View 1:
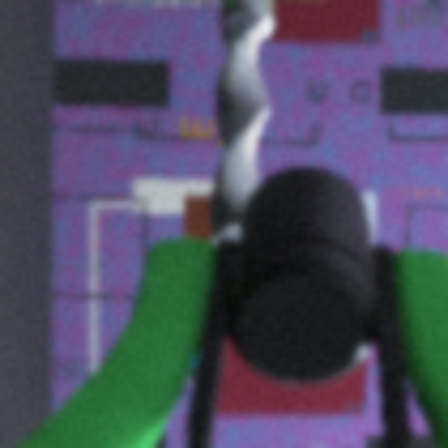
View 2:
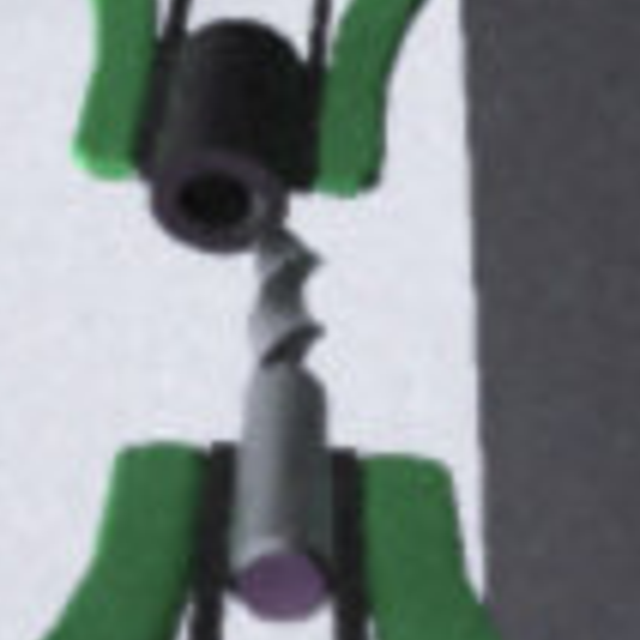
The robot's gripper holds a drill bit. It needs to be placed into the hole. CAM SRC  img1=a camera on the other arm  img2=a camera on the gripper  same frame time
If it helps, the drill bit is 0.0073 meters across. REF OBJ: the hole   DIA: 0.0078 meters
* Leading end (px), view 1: [239, 234]
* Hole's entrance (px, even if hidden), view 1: [305, 224]
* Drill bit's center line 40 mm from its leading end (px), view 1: [244, 14]
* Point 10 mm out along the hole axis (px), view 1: [306, 189]
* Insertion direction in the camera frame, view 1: [-0.02, 0.22, -0.97]
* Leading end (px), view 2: [289, 247]
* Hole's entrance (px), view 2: [218, 204]
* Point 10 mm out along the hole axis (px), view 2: [207, 272]
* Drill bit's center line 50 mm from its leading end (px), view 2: [283, 469]
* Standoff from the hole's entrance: 2.5 mm
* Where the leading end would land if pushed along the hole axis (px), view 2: [290, 230]
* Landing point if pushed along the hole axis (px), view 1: [237, 243]
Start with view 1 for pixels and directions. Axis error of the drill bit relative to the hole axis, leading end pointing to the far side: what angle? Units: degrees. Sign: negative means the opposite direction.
24
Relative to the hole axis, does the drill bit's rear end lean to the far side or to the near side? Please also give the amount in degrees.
Near side, 24°
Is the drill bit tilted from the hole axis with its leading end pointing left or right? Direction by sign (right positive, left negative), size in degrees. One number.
4
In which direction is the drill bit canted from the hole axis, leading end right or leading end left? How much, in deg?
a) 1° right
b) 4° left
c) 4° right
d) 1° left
c
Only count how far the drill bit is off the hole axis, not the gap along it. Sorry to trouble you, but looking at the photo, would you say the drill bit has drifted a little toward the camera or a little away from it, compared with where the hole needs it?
away
